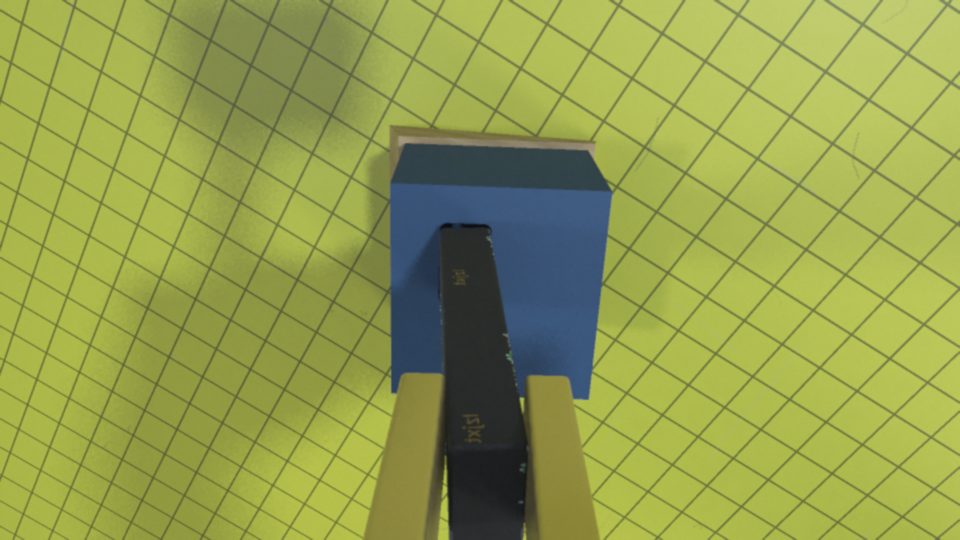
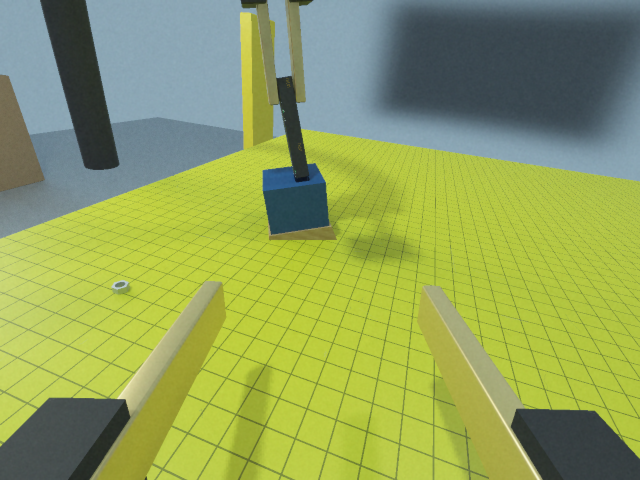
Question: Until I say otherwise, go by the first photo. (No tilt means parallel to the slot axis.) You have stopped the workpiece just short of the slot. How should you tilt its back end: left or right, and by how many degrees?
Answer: Left, 4°

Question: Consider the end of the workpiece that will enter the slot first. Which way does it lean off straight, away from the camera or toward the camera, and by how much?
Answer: Toward the camera, 5°

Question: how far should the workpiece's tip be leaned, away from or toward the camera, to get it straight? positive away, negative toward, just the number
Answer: +5°

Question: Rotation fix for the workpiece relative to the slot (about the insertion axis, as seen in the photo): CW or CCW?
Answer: CW

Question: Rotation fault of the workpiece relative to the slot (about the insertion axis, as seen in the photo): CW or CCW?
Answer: CCW

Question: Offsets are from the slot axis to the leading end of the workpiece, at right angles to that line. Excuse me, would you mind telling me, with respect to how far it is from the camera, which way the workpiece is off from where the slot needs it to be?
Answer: Too near the camera

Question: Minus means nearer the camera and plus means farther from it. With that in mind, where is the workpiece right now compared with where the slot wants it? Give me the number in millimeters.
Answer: -1.0 mm
